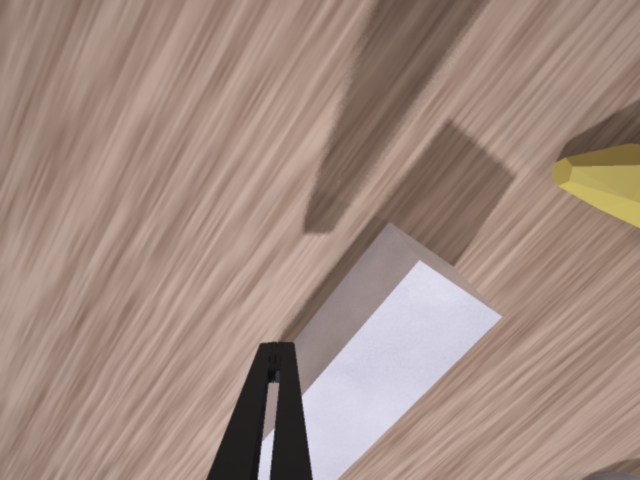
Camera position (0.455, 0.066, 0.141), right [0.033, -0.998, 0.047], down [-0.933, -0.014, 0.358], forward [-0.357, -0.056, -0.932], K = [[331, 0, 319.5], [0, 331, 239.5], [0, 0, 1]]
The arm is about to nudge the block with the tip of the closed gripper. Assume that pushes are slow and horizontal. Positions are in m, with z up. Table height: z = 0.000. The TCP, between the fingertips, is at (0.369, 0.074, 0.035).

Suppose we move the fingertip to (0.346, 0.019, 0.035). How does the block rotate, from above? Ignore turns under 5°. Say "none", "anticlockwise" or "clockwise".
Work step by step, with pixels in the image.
The push goes from (277, 347) to (410, 391).
In the image, it goes mostly right.
The center of mass is at (351, 363). Projected to the push's height, it's at (356, 387).
The push's line passes above the center of mass.
Pushing right, above the center of mass, turns it clockwise.
Answer: clockwise

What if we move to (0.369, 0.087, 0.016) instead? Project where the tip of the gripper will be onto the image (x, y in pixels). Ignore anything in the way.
(251, 317)

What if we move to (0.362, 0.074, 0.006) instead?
(282, 318)

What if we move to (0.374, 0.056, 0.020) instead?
(322, 315)

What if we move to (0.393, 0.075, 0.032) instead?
(276, 289)

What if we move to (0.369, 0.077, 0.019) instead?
(274, 321)

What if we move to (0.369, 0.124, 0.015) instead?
(168, 316)

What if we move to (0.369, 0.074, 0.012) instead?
(281, 313)

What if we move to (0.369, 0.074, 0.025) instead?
(279, 330)
